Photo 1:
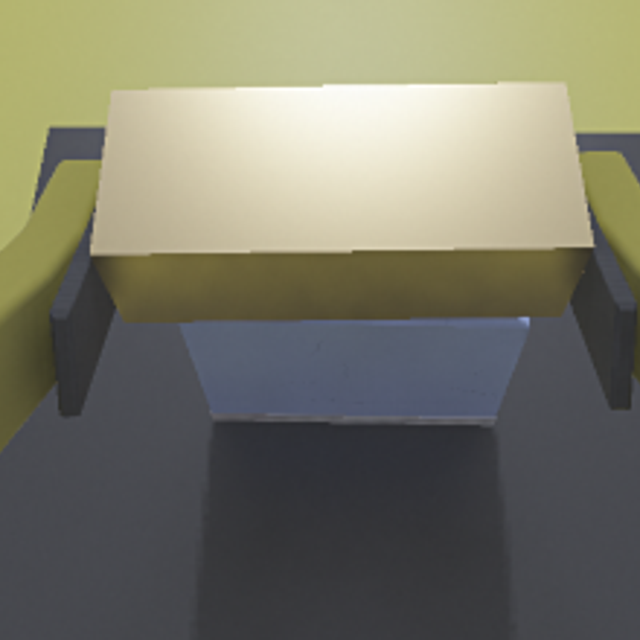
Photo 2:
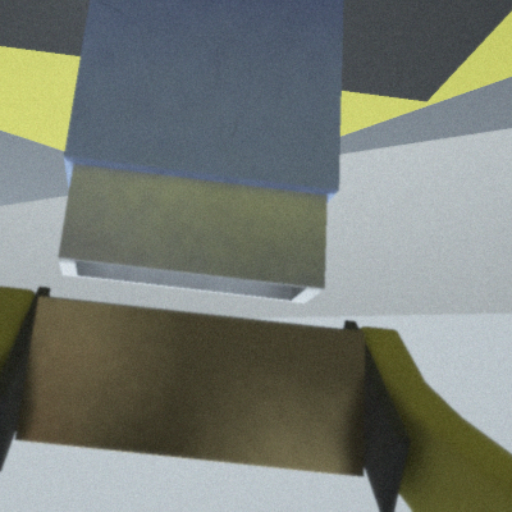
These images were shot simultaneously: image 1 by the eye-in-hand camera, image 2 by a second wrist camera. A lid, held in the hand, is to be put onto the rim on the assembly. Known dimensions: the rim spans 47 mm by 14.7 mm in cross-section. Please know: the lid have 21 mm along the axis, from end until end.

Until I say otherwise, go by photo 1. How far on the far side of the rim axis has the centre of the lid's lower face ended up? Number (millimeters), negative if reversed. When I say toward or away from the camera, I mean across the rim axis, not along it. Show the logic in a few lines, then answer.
Photo 1: leading end at (340, 242), rim at (353, 211)
Photo 2: leading end at (197, 322), rim at (188, 281)
Let g be the gap along the axis, d the offset away from photo 1's camera, and s the offset to the right in photo 1
s ≈ -1.7 mm
In photo 1 it looks -3.7 mm out along the axis: 0.41 g + 0.91 d + 0.01 s = -3.7
In photo 2 it looks 6.7 mm out along the axis: 0.98 g + 0.21 d - 0.01 s = 6.7
Solving: g = 8.5 mm, d = -7.9 mm
=> -7.9
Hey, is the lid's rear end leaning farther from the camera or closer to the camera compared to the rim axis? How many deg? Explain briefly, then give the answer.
Leading end at (340, 242)
20 mm back along its center line: (339, 170)
If it were straight, that would be at (339, 168)
The difference has a component of 1.9 px closer to the camera
At about 8.37 px/mm, that's 1.9 / 8.37 = 0.2 mm
Its rear end leans asin(0.2 / 20) = 1° that way, so its leading end points farther from the camera
=> 1° closer
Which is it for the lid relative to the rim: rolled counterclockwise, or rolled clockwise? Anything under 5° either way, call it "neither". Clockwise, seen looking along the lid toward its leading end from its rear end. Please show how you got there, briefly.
Across its leading end, its midline runs from (133, 245) to (549, 239)
Matched to the rim, that would run from (134, 239) to (550, 245)
So it's rolled about 2° counterclockwise
=> neither
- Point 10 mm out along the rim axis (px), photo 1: (353, 178)
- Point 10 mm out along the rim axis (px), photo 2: (183, 336)
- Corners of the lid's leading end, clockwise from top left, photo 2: (39, 294), (364, 330), (334, 347), (51, 316)
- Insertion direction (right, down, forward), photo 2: [0.10, -0.93, 0.37]
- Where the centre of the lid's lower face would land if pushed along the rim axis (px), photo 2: (201, 273)
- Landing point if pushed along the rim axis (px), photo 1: (341, 268)
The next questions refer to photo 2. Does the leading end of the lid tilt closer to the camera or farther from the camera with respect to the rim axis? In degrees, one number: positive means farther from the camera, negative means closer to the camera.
1
